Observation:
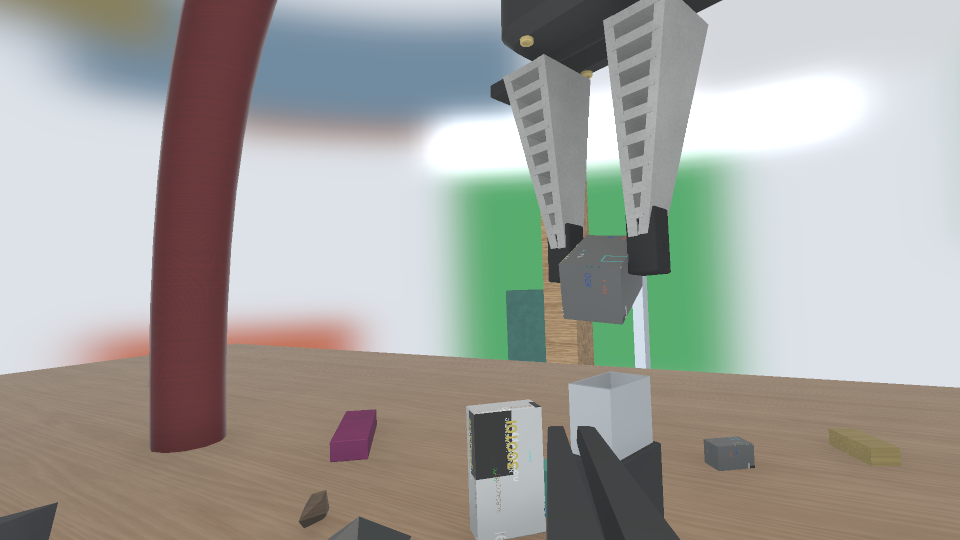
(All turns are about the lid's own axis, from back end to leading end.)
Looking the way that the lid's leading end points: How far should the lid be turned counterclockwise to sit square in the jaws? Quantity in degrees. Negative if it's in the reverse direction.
-15

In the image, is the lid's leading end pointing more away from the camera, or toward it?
away

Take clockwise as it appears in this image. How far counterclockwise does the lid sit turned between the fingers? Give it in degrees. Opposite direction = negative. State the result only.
+15
